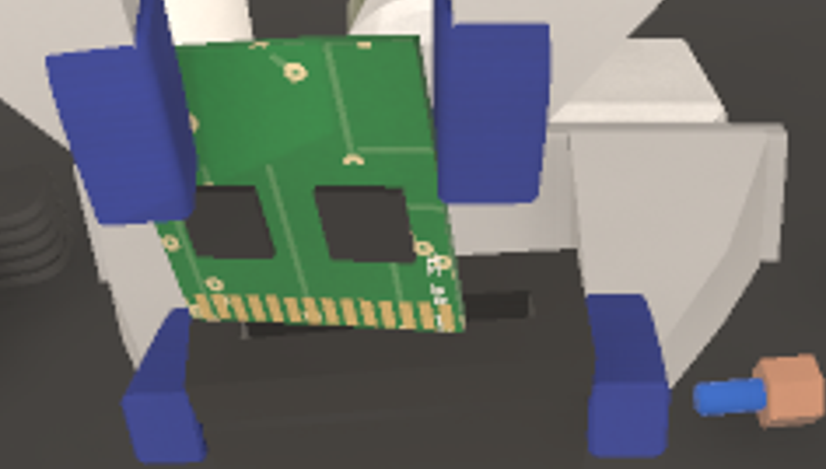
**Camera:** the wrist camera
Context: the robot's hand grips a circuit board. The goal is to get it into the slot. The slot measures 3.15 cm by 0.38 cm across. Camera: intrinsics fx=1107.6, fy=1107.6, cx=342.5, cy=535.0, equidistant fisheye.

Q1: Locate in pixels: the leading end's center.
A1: (324, 320)
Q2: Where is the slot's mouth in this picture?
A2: (385, 313)
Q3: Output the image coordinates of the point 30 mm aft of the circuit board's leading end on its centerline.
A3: (254, 74)
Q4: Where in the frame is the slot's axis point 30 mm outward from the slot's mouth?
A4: (355, 95)
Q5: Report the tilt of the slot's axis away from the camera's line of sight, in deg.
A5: 40.5°
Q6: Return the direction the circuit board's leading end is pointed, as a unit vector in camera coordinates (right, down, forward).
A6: [0.19, 0.57, 0.80]
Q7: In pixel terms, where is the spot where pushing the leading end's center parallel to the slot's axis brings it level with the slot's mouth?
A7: (329, 346)
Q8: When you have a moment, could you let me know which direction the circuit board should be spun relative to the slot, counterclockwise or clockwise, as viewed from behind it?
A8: Counterclockwise
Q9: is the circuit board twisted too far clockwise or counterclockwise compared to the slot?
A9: clockwise
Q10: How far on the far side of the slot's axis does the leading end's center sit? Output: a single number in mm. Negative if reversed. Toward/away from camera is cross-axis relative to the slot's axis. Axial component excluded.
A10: -3.3
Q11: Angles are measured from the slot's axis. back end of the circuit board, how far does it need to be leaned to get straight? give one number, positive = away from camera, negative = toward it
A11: -6.7°
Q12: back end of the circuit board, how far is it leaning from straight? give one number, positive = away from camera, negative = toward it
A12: +6.7°
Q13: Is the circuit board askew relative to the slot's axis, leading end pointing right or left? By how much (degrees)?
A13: Right, 3.3°
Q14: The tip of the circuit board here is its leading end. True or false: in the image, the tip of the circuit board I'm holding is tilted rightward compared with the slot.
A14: True
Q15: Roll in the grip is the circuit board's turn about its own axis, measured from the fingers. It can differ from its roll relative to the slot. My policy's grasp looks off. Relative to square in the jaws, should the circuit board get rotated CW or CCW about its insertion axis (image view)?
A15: CCW
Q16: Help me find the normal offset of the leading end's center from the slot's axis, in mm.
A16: 7.3 mm
